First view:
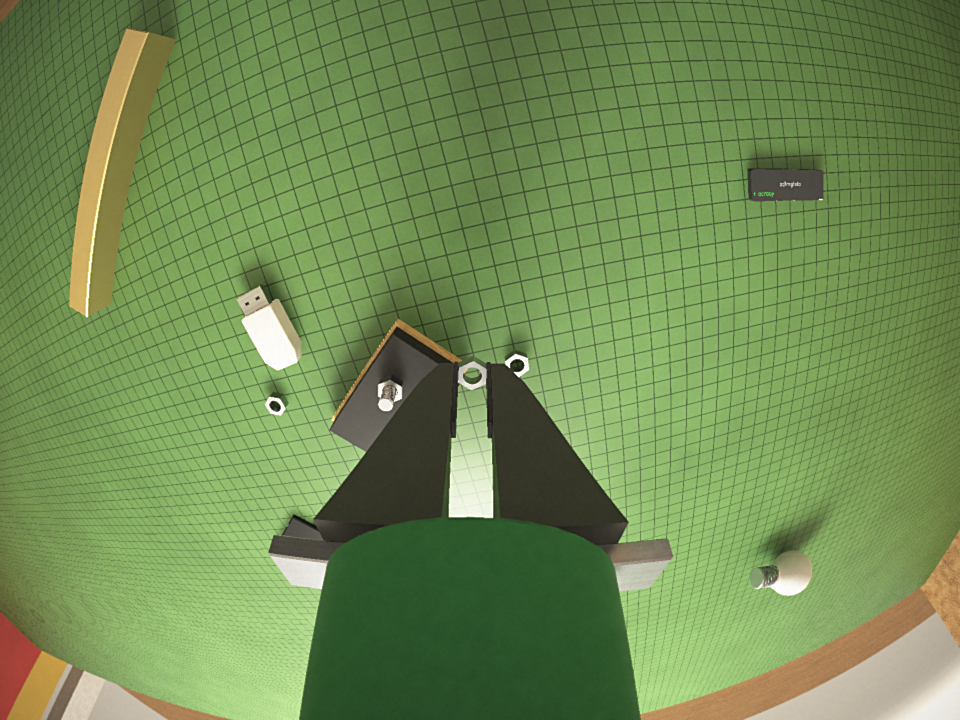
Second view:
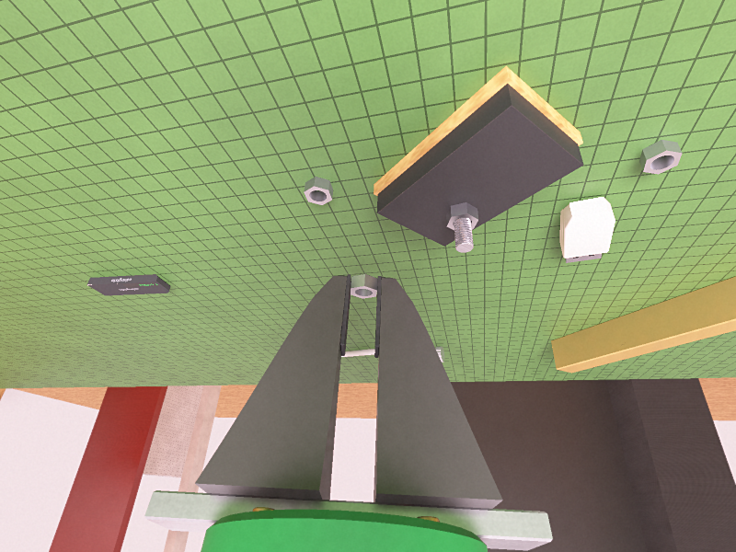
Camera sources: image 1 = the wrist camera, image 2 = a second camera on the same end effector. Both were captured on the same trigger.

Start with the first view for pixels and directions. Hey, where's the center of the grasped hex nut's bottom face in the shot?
[472, 369]
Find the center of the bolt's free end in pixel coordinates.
[385, 405]
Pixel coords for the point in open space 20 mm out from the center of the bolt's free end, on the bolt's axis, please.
[375, 435]
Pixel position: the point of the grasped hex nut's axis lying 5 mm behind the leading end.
[472, 375]
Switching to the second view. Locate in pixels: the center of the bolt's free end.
[464, 248]
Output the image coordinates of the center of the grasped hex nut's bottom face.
[364, 280]
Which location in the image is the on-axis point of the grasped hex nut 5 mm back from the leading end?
[363, 292]
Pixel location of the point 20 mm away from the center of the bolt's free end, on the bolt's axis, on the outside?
[468, 302]
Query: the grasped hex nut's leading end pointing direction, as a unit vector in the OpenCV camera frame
[0.06, -0.89, 0.46]
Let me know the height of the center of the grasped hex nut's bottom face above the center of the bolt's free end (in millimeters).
4.2
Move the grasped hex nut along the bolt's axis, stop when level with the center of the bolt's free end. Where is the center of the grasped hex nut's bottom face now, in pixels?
[365, 270]
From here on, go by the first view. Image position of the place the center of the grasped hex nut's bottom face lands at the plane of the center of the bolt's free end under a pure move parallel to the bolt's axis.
[472, 364]
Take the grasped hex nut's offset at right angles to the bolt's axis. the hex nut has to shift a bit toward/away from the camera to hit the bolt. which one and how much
away, 24.5 mm
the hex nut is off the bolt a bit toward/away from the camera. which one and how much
toward, 24.5 mm
